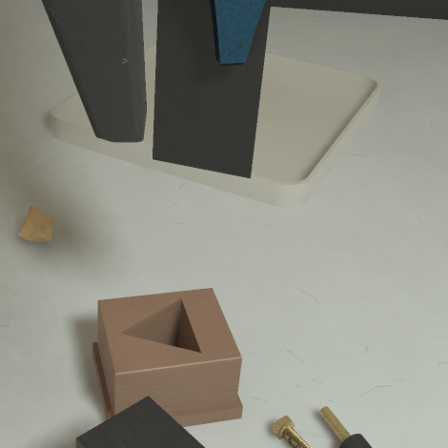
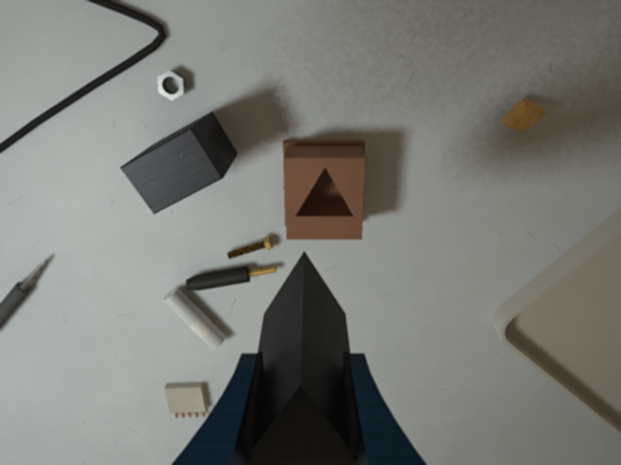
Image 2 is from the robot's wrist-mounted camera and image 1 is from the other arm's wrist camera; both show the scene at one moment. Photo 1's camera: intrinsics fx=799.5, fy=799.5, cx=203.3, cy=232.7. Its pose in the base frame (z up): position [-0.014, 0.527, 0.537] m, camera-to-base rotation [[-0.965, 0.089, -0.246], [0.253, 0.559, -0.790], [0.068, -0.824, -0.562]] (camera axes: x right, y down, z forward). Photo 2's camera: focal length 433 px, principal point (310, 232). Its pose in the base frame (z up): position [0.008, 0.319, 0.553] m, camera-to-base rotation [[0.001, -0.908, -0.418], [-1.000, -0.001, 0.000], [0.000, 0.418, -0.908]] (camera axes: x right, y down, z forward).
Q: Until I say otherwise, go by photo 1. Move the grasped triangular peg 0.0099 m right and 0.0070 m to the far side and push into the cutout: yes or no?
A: No. That move goes the wrong way. Move the grasped triangular peg 0.0099 m left and 0.0070 m to the far side. Then guide it straight in.
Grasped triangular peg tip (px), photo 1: (208, 155)
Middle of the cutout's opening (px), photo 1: (167, 327)
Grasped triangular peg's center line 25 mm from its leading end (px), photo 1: (214, 79)
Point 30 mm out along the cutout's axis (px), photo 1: (170, 261)
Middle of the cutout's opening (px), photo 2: (324, 200)
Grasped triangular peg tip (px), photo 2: (304, 293)
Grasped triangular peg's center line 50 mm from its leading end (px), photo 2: (302, 398)
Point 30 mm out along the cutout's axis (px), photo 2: (326, 223)
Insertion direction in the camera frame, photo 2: [0.00, -0.42, 0.91]
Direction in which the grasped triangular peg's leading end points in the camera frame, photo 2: [0.00, -0.42, 0.91]
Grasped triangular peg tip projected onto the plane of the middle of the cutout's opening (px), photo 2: (306, 214)
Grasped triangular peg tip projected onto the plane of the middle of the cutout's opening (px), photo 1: (193, 341)
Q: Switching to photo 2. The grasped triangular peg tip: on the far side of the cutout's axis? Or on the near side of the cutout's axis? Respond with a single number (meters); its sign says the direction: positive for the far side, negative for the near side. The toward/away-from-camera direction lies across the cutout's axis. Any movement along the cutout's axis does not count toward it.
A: 0.0073
